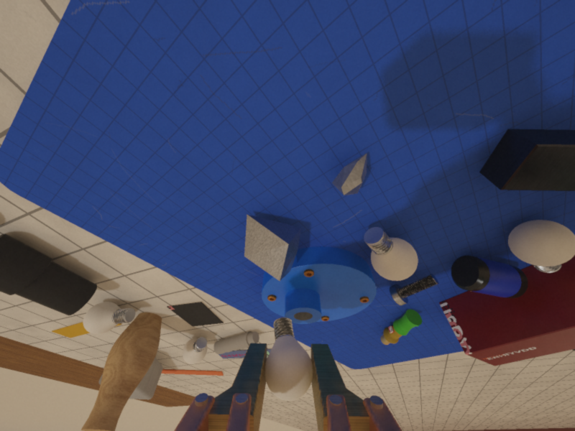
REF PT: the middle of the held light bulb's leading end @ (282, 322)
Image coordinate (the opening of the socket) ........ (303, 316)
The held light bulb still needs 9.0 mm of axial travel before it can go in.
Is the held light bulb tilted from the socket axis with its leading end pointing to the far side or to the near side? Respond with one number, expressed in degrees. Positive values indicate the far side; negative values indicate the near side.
+8
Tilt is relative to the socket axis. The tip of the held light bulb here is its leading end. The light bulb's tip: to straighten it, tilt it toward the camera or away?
Toward, by 8°.
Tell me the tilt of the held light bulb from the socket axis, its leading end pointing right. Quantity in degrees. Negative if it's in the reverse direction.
-9
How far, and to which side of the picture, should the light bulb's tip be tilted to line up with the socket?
9° to the right
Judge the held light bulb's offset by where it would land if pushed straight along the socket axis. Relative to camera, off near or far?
Near
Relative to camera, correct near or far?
Far
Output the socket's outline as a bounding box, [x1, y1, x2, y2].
[293, 312, 312, 320]
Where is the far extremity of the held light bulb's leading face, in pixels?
(282, 327)
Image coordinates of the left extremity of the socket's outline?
(293, 316)
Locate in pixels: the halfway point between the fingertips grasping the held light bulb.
(288, 361)
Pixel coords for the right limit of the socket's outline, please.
(312, 316)
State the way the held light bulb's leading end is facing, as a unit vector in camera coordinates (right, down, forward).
[-0.14, -0.55, 0.82]
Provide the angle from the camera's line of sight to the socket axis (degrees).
66 deg
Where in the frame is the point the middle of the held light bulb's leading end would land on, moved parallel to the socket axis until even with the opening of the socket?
(282, 308)
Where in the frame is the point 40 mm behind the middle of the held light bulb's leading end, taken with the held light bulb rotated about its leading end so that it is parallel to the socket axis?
(280, 403)
